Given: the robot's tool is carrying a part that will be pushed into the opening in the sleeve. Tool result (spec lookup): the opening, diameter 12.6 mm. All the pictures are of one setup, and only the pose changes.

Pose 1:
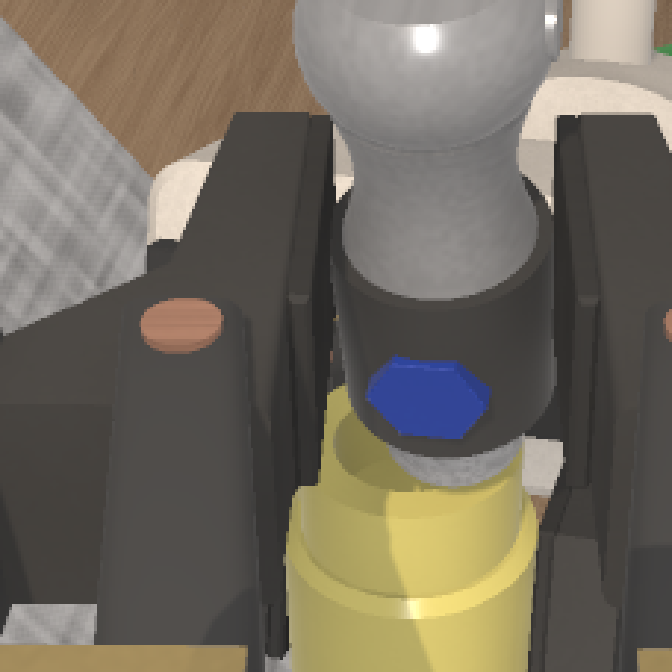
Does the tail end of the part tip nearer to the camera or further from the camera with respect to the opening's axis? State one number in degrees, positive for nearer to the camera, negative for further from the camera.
11
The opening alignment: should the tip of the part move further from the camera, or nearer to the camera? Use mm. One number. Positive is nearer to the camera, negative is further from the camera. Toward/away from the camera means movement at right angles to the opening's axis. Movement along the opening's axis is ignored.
-3
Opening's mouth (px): [410, 440]

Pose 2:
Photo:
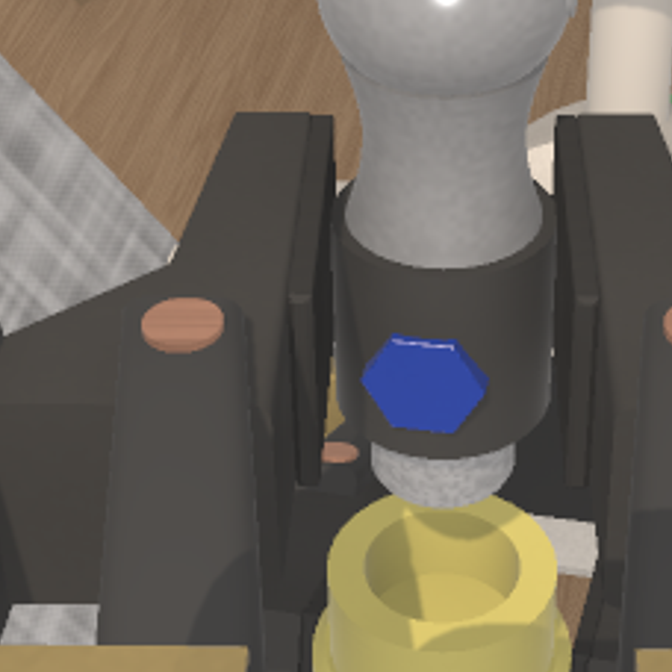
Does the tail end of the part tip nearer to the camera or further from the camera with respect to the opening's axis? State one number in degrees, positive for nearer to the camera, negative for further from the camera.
0
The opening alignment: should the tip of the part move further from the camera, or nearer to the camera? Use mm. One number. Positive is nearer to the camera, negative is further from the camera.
0
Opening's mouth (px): [442, 564]

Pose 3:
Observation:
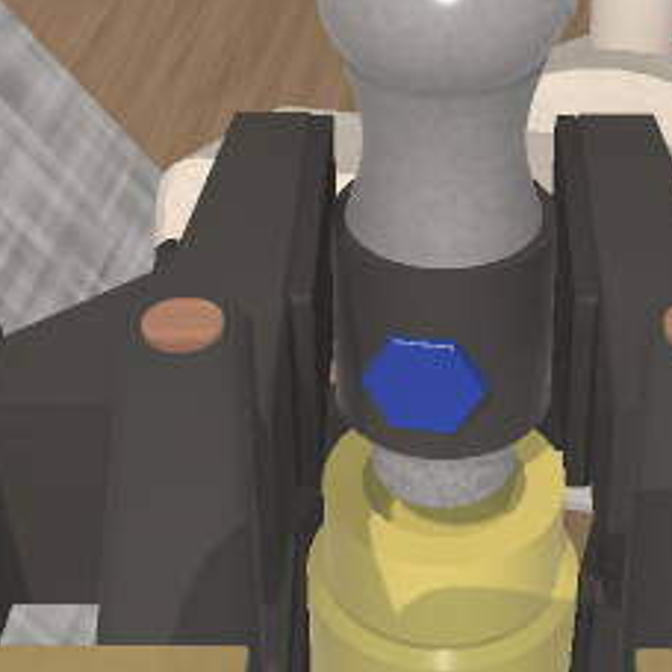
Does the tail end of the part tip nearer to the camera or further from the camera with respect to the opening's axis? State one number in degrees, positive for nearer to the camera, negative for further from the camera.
-1
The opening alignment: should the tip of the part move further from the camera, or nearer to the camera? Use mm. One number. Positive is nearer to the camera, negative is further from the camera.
2
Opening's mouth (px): [443, 478]

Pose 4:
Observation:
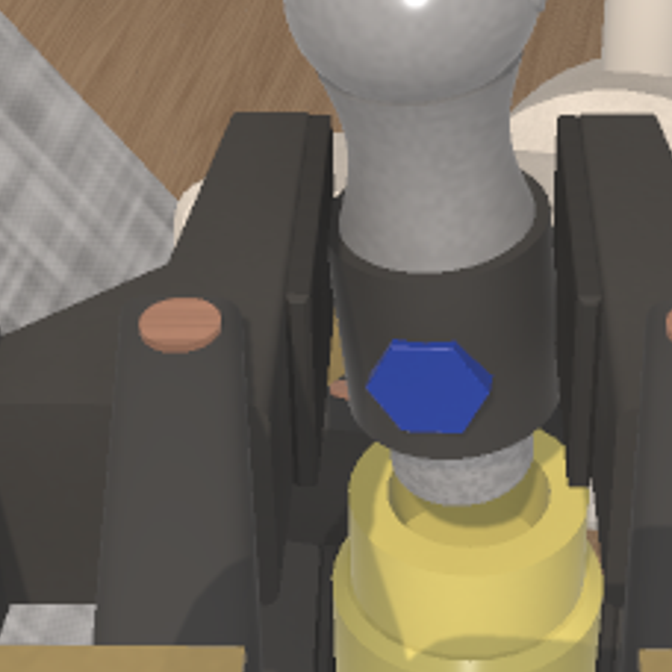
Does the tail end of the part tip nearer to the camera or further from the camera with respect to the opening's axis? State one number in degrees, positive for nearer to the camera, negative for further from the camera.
1
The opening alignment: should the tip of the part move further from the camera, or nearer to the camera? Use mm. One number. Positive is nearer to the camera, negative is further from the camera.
2
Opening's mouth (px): [468, 489]

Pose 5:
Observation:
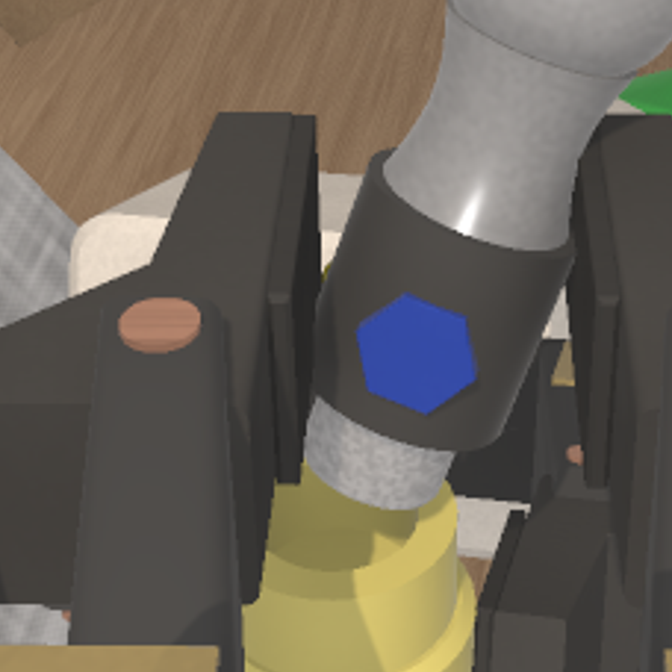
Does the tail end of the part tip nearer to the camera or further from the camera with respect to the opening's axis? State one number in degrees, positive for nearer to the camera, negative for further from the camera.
-8
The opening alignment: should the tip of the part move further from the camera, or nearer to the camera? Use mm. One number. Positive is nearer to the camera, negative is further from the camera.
0
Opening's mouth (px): [336, 513]

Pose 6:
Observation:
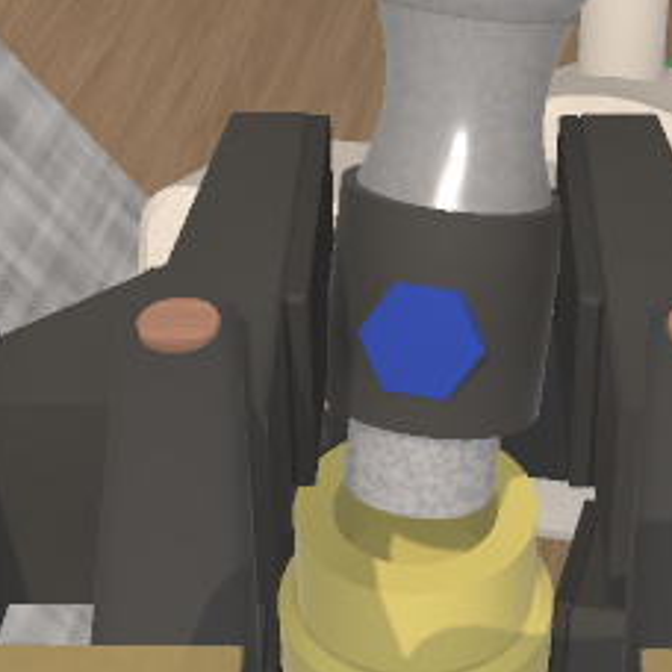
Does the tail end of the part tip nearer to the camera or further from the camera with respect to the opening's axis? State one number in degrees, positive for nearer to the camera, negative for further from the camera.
-19
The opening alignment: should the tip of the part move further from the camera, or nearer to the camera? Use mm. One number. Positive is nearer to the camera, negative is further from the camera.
-3
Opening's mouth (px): [415, 505]

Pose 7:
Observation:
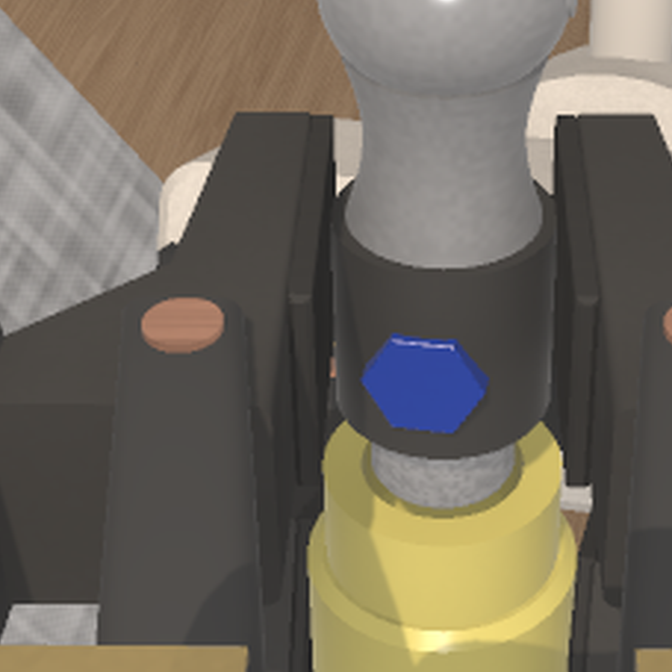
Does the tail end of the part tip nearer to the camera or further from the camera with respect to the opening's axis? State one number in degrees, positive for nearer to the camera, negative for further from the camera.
0
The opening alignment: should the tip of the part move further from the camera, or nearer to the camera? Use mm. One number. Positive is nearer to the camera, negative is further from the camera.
0
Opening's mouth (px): [442, 461]

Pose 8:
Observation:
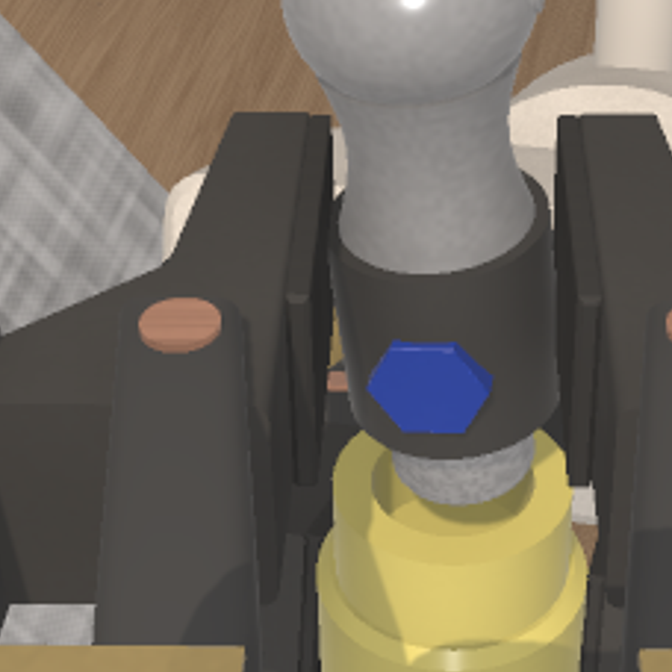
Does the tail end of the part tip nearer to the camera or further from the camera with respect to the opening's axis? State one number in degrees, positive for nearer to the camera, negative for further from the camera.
2
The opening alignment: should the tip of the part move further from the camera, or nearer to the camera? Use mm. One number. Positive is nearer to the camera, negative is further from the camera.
2
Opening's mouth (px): [452, 479]
